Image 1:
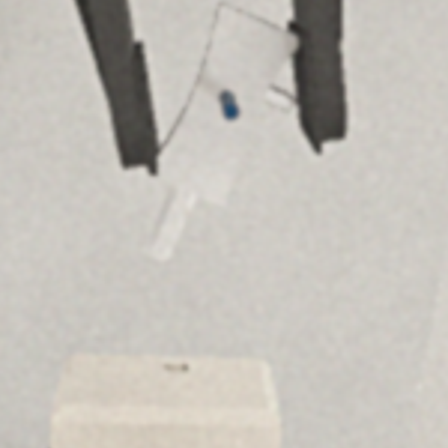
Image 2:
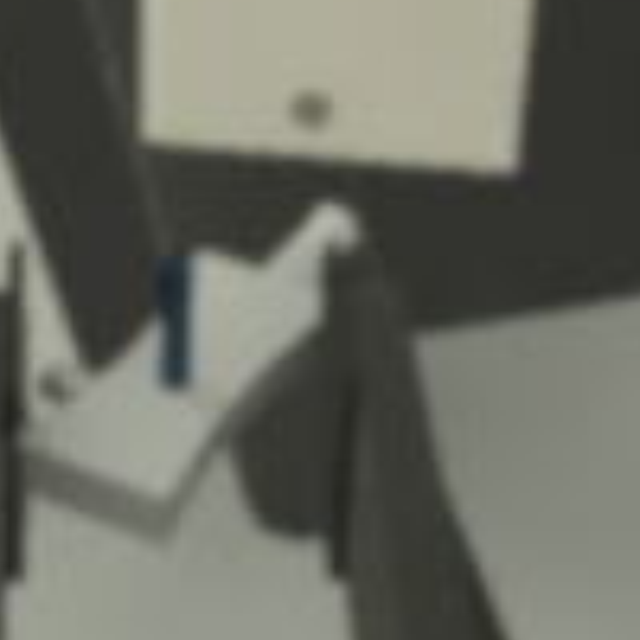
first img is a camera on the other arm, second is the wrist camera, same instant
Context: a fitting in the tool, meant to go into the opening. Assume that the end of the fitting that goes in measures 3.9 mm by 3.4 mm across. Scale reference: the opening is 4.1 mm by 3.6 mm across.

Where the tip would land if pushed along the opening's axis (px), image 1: x=153, y=368
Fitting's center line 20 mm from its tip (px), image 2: x=211, y=361
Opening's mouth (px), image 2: x=311, y=111
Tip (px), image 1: x=155, y=255
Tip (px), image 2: x=336, y=225
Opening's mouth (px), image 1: x=176, y=366
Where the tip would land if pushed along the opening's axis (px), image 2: x=353, y=108
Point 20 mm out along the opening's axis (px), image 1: x=180, y=240
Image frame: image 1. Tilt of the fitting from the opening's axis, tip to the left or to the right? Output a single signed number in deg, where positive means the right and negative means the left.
-21
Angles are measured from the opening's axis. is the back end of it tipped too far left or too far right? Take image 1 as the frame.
right
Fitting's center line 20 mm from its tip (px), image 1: x=211, y=129
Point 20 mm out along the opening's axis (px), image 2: x=287, y=243
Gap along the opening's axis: 0.0179 m
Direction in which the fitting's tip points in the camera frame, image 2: [0.51, -0.40, 0.76]
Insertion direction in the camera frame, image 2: [0.16, -0.47, 0.87]
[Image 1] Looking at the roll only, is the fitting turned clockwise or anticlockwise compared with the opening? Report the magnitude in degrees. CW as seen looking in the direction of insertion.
Can't tell exactly from this view: probably between 13° clockwise and 25° anticlockwise. A closer look or another angle would help.
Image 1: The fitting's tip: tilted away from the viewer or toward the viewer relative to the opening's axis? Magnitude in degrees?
0°
